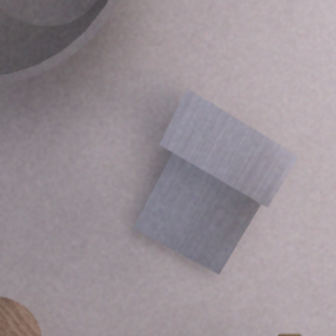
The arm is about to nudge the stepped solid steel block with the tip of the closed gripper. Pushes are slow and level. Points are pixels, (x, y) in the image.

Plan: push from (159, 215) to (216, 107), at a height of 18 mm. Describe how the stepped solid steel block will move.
It slides, and turns clockwise by about 45° (seen from above).
